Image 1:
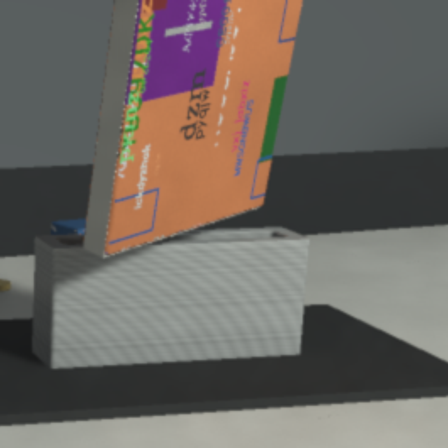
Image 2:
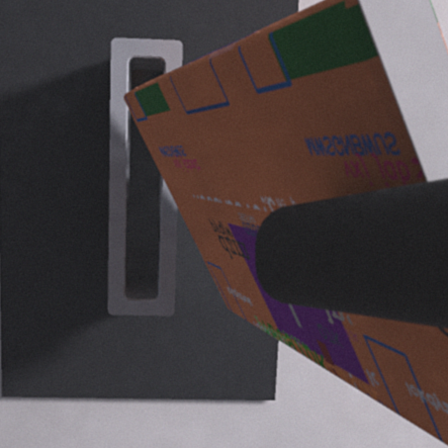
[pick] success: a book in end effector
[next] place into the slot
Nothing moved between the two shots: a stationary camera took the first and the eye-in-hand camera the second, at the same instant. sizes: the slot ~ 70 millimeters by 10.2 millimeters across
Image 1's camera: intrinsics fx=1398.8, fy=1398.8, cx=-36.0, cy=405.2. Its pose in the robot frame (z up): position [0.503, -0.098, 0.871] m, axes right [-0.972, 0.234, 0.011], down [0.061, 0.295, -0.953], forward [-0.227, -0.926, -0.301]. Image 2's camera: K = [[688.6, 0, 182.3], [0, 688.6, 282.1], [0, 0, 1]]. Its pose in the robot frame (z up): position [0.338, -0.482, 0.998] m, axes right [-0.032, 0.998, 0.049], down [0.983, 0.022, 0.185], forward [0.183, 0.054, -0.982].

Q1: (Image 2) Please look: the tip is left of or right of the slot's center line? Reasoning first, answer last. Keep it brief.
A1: Tip at (191, 200), slot at (144, 182)
Gap along the axis ≈ 5.9 mm
Pushed straight in, it lands at (190, 199)
Its miss has a component of 46.2 px right
Scale that way ≈ 3.41 px/mm
Offset = 46.2 / 3.41 = 13.5 mm
Answer: Right
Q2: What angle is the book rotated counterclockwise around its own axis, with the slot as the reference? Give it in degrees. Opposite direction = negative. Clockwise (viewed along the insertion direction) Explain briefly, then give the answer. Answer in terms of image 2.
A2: Across its tip, its midline runs from (137, 89) to (241, 301)
Matched to the slot, that would run from (195, 77) to (187, 317)
So it's rolled about 29° counterclockwise
Answer: 29
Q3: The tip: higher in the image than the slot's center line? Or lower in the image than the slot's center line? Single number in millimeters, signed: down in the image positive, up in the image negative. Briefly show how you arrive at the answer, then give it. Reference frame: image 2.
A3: Tip at (191, 200), slot at (144, 182)
Gap along the axis ≈ 5.9 mm
Pushed straight in, it lands at (190, 199)
Its miss has a component of 17.2 px down in the image
Scale that way ≈ 3.43 px/mm
Offset = 17.2 / 3.43 = 5.0 mm
Answer: 5.0
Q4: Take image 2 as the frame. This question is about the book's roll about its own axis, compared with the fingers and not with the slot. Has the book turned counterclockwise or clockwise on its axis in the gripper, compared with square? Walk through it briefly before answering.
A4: Across its tip, its midline runs from (137, 89) to (241, 301)
Square in the fingers, that would run from (195, 77) to (187, 317)
So it's rolled about 29° counterclockwise
Answer: Counterclockwise
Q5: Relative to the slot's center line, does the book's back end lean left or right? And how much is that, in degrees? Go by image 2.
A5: Right, 13°
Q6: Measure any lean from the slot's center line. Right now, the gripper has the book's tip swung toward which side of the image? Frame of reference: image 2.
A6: Left
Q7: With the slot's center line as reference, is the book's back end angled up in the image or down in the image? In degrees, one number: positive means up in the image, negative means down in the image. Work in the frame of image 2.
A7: 0
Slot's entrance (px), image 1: (172, 237)
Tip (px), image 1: (176, 226)
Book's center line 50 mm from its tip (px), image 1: (204, 53)
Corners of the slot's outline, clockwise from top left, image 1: (54, 238), (273, 230), (288, 236), (65, 244)
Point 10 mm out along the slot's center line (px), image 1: (174, 203)
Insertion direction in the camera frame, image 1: [-0.01, 0.95, 0.30]
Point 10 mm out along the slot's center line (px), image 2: (143, 183)
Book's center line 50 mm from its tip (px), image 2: (256, 214)
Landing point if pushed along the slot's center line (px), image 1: (175, 246)
